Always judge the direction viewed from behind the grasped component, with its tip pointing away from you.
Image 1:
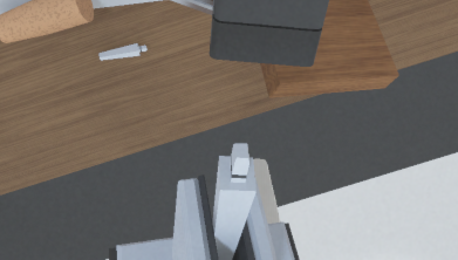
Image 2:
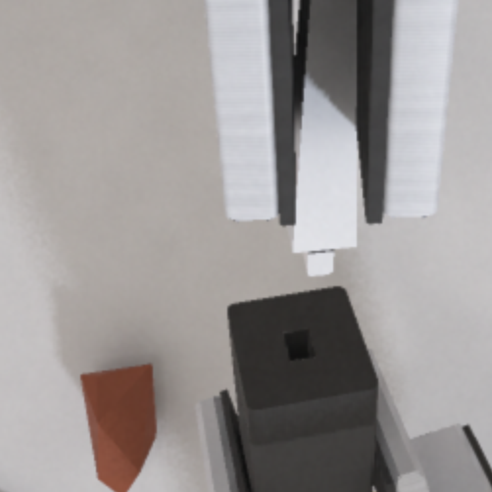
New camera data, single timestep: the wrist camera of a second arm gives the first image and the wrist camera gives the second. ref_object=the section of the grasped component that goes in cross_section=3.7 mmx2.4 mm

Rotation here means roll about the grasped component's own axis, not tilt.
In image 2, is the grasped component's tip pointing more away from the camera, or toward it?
Away
